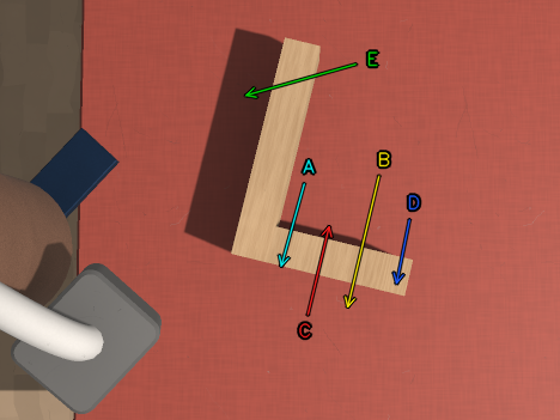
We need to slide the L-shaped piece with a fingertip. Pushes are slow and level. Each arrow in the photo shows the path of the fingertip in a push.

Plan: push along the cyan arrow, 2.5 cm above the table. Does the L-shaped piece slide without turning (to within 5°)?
Yes
